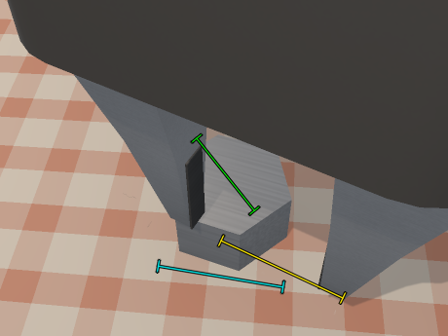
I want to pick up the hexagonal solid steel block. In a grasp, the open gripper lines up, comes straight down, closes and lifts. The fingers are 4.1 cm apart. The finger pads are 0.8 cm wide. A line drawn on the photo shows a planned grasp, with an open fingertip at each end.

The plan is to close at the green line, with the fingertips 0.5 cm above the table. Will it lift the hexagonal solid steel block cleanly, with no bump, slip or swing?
No
